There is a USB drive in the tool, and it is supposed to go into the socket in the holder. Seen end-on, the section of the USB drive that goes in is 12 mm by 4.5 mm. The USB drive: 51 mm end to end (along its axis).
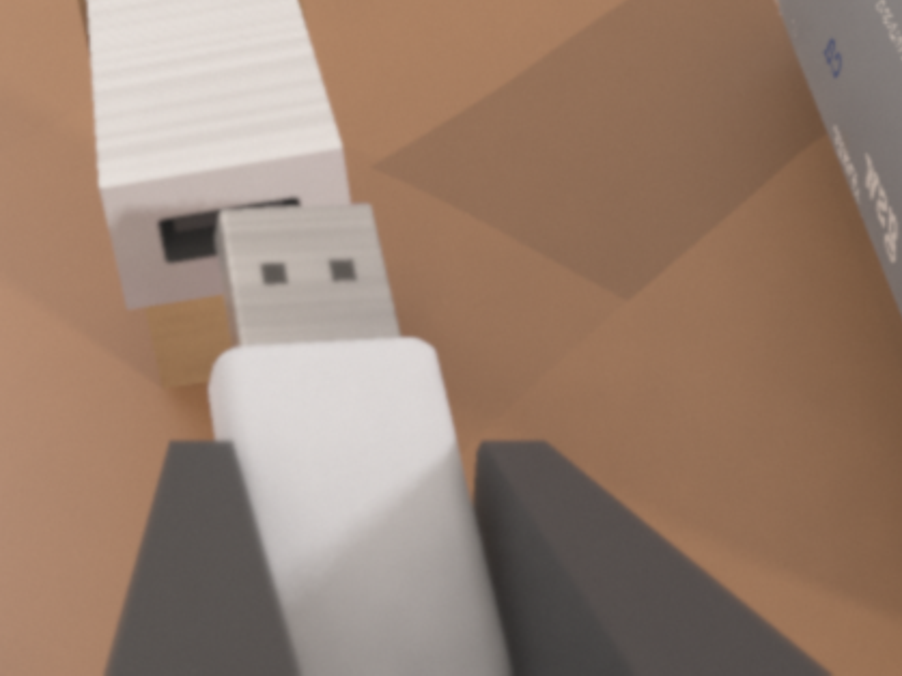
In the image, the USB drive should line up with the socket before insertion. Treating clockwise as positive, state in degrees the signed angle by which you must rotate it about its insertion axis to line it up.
-11.5°
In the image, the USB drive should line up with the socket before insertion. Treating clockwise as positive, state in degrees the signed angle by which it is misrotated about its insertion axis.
+11.5°
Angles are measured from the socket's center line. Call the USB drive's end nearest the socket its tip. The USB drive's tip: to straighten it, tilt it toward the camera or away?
Away, by 24.4°.
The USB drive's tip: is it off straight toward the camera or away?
Toward, by 24.4°.
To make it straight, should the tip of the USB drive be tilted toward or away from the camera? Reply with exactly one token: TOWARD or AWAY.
AWAY
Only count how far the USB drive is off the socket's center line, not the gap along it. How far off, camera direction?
7.0 mm too close to the camera.
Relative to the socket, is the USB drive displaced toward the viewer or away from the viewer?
Toward the viewer
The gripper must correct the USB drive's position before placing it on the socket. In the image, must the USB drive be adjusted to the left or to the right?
To the left
